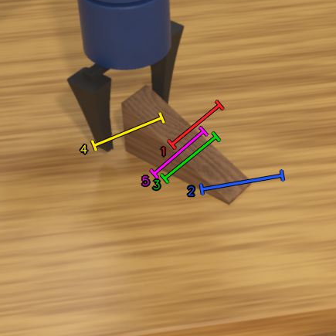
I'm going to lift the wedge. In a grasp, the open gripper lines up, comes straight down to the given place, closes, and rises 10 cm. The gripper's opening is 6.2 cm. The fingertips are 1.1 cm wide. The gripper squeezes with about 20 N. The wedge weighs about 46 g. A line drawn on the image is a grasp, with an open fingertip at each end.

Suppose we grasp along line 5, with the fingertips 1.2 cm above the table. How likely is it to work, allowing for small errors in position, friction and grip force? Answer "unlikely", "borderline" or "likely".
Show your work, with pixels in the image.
Open fingertips: [154, 173] and [203, 131]
Way in: clear.
The fingers overlap it by 1.9 cm from their tips.
Width at the pads: 2.8 cm
Once gripped, the pads press on it head-on.
Weight: about 46 g
Center of mass: [171, 143], 0.8 cm horizontally from the middle of where it's gripped
The pads can hold that.
Answer: likely
